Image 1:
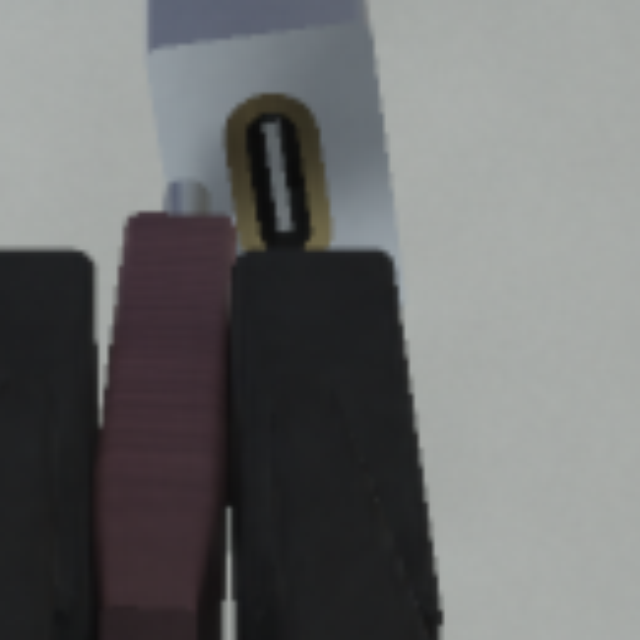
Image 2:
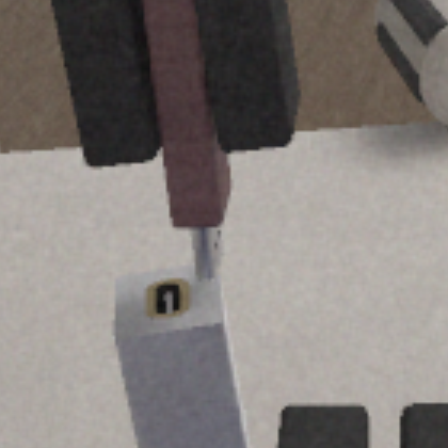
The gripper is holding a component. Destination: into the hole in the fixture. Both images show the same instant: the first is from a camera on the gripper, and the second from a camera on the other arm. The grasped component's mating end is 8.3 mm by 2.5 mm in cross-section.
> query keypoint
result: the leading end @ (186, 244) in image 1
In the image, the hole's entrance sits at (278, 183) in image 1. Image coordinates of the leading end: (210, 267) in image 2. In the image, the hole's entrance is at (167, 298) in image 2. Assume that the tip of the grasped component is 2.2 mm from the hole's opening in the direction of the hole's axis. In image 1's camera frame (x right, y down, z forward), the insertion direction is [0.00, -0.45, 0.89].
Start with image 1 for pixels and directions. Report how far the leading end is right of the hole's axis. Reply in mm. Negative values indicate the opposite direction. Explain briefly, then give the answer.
Leading end at (186, 244), hole at (278, 183)
Gap along the axis ≈ 2.2 mm
Pushed straight in, it lands at (186, 225)
Its miss has a component of 93.8 px left
Scale that way ≈ 18.51 px/mm
Offset = 93.8 / 18.51 = 5.1 mm
Answer: -5.1

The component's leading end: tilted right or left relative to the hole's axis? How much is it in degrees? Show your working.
Leading end at (186, 244)
30 mm back along its center line: (159, 562)
If it were straight, that would be at (192, 561)
The difference has a component of 33.5 px left
At about 22.04 px/mm, that's 33.5 / 22.04 = 1.5 mm
Its back end leans asin(1.5 / 30) = 3° that way, so its leading end points right
Answer: right, 3°

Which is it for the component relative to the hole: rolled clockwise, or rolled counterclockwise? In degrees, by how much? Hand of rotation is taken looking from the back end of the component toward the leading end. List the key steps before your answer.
Across its leading end, its midline runs from (163, 244) to (210, 245)
Matched to the hole, that would run from (163, 247) to (209, 242)
So it's rolled about 8° clockwise
Answer: clockwise, 8°

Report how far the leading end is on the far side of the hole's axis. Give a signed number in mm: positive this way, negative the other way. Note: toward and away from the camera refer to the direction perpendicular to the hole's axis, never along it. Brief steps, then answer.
Image 1: leading end at (186, 244), hole at (278, 183)
Image 2: leading end at (210, 267), hole at (167, 298)
Let g be the gap along the axis, d the offset away from image 1's camera, and s the offset to the right in image 1
s ≈ -5.1 mm
In image 1 it looks 2.9 mm out along the axis: 0.46 g + 0.89 d + 0.03 s = 2.9
In image 2 it looks 2.6 mm out along the axis: 0.92 g + 0.39 d + 0.06 s = 2.6
Solving: g = 2.2 mm, d = 2.3 mm
Answer: 2.3
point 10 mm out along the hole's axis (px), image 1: (285, 274)
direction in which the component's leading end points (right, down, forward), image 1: [0.05, -0.46, 0.89]
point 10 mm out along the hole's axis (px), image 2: (152, 216)
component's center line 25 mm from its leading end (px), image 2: (183, 53)
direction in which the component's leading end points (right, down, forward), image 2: [0.07, 0.90, 0.44]
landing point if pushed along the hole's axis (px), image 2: (213, 284)

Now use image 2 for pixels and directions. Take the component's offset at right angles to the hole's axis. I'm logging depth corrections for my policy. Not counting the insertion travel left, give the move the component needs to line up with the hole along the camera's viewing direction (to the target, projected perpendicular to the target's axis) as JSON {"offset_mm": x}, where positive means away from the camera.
{"offset_mm": -1.5}

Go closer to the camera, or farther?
Closer.

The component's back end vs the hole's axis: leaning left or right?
right

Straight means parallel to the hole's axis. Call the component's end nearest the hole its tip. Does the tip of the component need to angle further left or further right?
Further right
